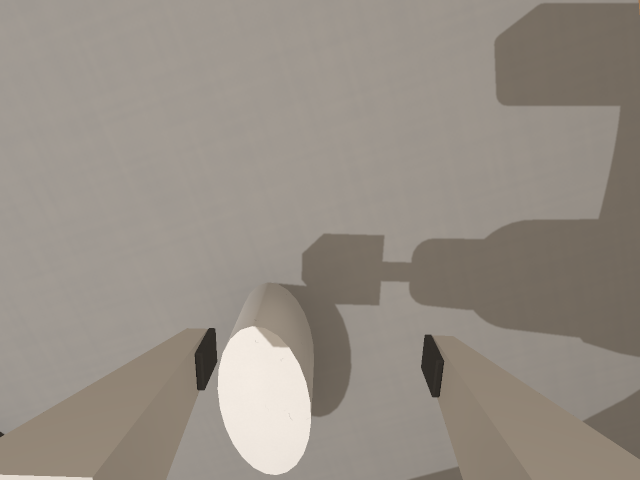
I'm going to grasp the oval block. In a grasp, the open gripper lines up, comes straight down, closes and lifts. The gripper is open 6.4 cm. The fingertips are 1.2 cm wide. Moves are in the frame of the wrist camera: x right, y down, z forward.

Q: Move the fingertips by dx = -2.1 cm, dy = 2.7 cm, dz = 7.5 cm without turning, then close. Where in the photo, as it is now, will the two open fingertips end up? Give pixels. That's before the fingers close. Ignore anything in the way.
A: [214, 360] and [342, 363]

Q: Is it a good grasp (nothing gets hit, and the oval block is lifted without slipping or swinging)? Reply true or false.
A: true

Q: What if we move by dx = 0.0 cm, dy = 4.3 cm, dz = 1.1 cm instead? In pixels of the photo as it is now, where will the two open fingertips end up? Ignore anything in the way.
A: [225, 463] and [413, 469]

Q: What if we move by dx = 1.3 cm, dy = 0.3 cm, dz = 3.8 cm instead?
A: [273, 328] and [431, 333]

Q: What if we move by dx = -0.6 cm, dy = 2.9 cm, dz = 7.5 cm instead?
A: [242, 362] and [370, 366]

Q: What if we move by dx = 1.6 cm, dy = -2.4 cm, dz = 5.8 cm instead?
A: [284, 258] and [425, 262]

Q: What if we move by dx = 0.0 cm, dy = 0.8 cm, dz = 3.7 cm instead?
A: [240, 341] and [399, 345]

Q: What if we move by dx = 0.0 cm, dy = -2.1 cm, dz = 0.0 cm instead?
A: [216, 276] and [422, 282]

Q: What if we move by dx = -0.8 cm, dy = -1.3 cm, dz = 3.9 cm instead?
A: [222, 287] and [379, 291]

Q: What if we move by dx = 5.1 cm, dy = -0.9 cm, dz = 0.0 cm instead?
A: [381, 315] and [587, 321]
